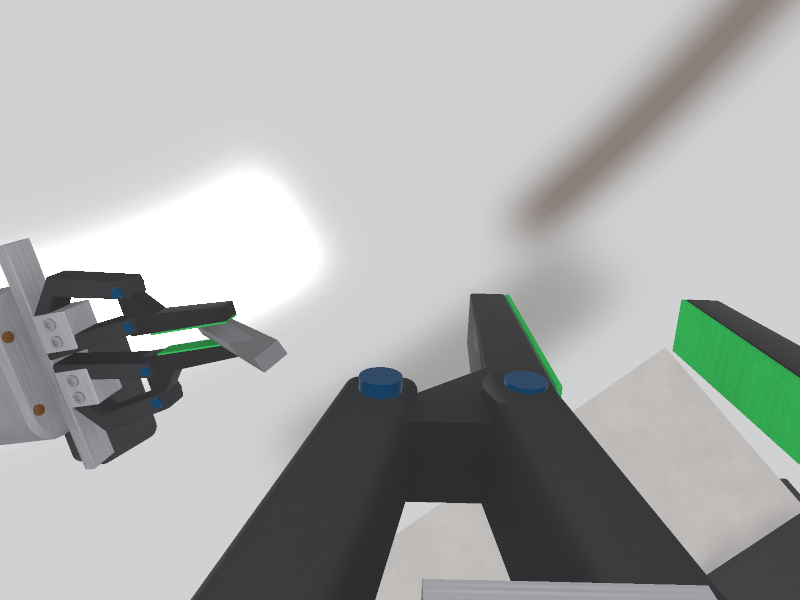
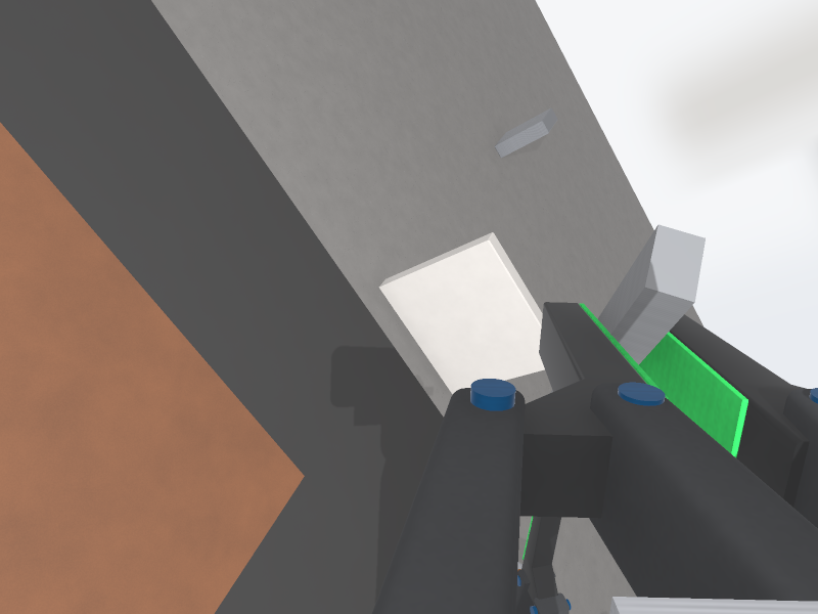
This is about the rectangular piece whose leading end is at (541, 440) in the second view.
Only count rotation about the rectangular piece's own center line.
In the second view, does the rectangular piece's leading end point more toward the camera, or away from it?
Away

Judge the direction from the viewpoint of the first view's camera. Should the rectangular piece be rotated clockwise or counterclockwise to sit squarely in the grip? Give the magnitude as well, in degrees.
19° clockwise
